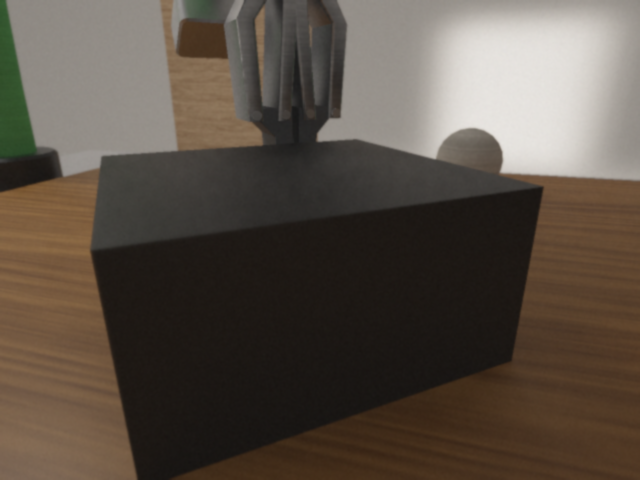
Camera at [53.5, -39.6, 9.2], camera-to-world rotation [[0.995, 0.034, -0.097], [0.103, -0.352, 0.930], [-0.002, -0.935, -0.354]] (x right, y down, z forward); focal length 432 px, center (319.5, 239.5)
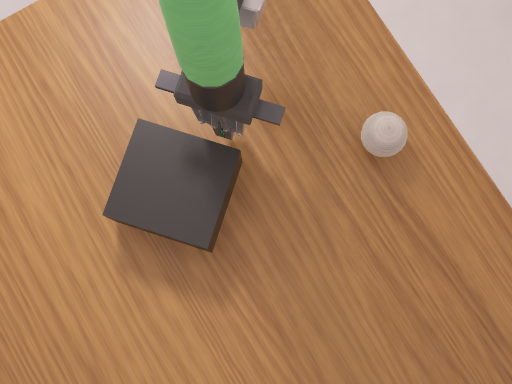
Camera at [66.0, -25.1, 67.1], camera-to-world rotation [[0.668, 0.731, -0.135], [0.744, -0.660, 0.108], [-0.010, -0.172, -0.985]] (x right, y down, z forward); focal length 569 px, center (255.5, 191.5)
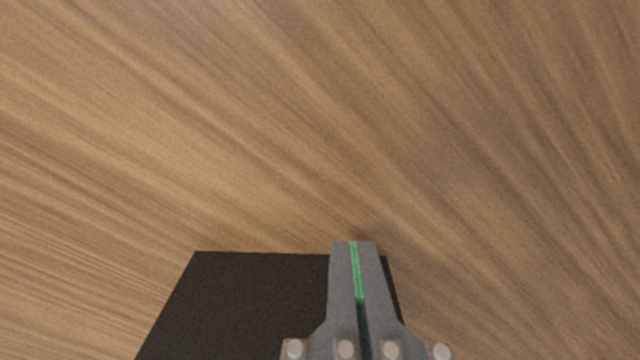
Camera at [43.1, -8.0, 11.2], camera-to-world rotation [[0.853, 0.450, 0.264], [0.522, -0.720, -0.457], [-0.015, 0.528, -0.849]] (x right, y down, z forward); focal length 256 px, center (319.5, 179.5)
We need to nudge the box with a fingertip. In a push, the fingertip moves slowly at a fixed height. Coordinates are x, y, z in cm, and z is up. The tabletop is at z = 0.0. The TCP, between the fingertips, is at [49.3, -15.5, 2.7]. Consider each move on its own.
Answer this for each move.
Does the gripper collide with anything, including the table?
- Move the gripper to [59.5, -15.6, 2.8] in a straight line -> Yes
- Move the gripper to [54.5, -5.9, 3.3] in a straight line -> No
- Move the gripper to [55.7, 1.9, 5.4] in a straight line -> No
